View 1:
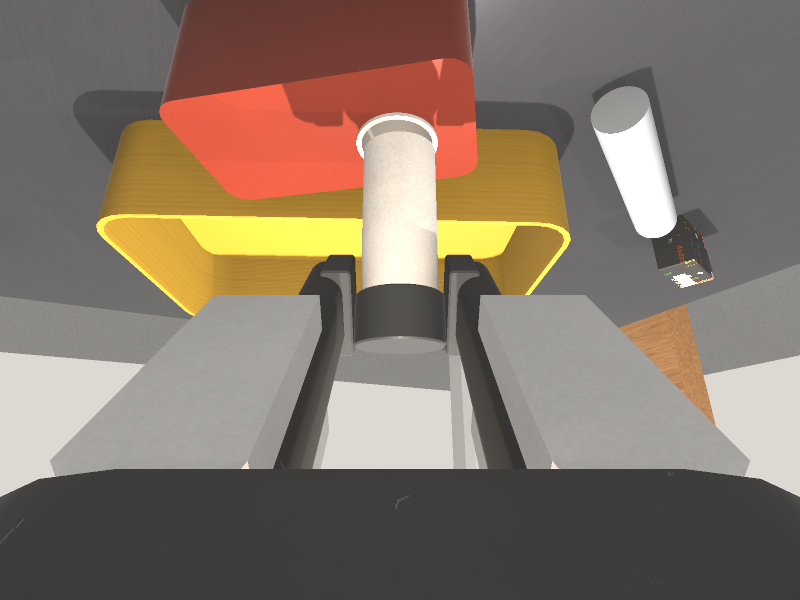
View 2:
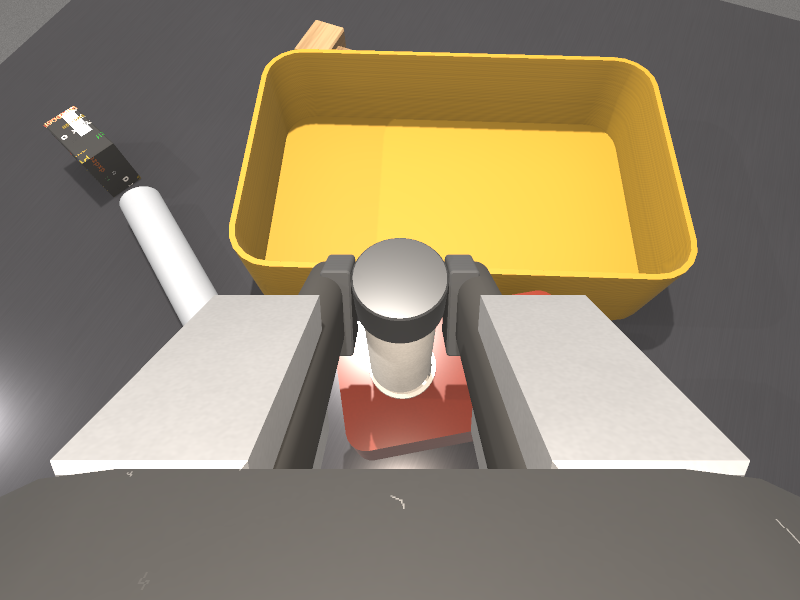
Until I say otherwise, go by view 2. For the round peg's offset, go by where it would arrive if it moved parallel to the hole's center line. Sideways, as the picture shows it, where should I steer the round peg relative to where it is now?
Further right
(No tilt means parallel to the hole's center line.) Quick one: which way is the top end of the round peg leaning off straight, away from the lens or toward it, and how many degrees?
Away from the lens, 6°
